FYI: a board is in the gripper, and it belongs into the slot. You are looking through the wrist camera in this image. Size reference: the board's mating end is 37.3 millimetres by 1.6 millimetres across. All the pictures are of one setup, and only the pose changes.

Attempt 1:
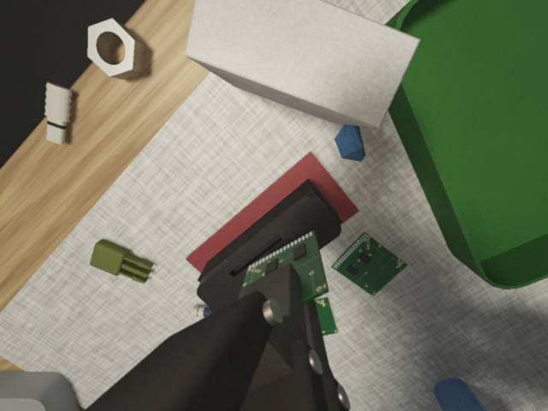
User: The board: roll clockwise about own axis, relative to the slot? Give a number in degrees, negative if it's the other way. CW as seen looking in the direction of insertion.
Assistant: 8

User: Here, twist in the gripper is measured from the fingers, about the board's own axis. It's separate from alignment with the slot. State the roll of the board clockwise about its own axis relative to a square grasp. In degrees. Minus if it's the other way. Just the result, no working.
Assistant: 0

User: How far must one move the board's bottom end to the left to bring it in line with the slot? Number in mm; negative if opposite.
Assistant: 13.2
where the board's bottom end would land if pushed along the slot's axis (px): [281, 229]

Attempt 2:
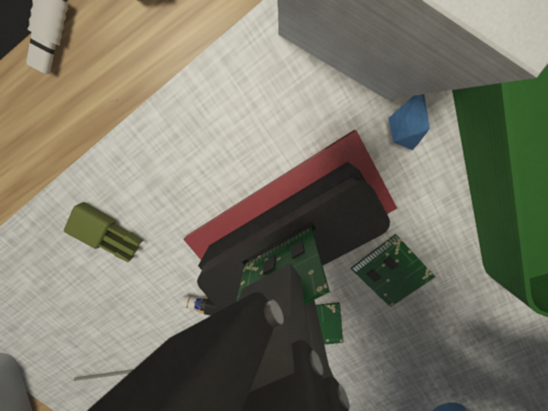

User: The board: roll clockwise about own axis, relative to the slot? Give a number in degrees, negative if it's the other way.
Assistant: 0

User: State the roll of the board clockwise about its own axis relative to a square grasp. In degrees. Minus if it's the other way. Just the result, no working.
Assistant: 0

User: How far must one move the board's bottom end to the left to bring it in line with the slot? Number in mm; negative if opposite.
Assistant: 0.0
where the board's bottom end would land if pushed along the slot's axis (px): [278, 246]

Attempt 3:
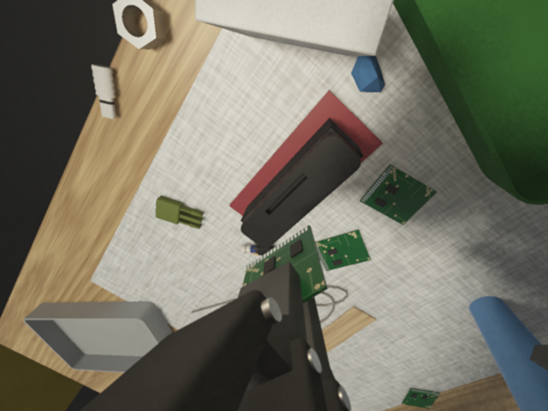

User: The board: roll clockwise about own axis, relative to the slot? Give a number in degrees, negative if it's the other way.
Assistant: 13

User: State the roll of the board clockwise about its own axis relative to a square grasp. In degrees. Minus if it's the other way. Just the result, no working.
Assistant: -4

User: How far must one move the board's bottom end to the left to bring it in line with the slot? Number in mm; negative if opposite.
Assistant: 1.9
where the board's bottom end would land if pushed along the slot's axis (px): [288, 192]

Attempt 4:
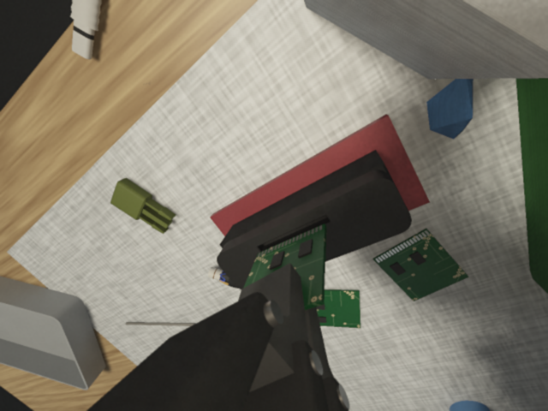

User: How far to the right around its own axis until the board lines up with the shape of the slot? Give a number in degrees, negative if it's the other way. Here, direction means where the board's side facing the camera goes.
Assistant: 0

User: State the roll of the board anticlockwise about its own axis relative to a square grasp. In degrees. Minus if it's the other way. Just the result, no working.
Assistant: 0

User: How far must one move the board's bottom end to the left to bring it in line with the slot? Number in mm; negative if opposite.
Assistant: 0.1
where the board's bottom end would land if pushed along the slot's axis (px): [291, 235]
